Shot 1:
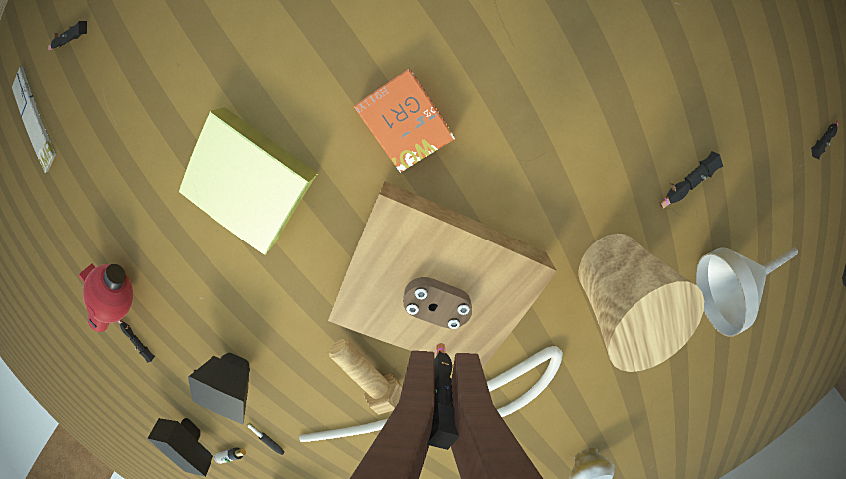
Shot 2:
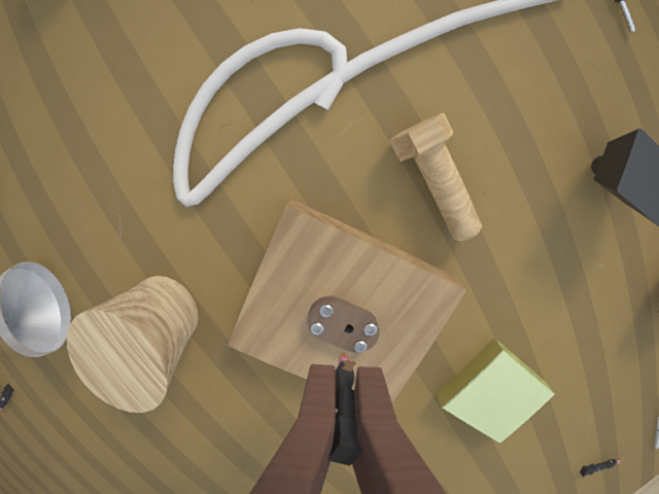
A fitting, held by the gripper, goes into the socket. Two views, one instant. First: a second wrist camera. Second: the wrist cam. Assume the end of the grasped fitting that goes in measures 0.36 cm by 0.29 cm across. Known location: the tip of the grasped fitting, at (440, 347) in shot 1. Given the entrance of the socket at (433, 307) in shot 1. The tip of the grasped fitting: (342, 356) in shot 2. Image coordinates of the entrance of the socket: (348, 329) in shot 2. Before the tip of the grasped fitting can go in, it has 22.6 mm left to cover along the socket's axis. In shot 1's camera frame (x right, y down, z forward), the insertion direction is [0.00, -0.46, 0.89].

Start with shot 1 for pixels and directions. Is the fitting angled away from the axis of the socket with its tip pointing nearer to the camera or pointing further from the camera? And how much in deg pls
6° further
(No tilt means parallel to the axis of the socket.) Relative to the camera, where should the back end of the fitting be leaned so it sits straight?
Away from the camera
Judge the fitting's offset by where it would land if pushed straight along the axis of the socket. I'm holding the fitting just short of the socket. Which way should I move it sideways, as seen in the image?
Left.
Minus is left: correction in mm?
-2.7 mm
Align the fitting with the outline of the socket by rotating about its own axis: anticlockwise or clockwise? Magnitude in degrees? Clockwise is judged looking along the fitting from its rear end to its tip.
Hard to tell from this view: probably between 24° clockwise and 7° anticlockwise. A closer look or another angle would help.
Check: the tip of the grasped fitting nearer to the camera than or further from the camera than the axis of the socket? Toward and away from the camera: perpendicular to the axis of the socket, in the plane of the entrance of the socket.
further
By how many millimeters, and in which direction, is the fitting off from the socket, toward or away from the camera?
1.3 mm away from the camera
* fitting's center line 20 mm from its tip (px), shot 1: (441, 384)
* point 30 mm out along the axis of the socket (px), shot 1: (433, 358)
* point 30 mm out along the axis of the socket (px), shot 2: (350, 370)
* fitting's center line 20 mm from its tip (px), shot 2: (343, 395)
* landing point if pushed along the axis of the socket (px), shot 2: (342, 326)
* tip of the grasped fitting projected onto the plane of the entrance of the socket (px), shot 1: (439, 310)
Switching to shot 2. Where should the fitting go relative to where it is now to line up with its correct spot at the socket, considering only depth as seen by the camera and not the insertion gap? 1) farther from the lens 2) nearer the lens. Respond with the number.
1
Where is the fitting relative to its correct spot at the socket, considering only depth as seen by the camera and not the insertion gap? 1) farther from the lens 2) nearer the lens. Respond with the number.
2
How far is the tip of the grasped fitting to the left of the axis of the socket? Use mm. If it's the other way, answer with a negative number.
2.6
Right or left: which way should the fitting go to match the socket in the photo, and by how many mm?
Right, 2.6 mm
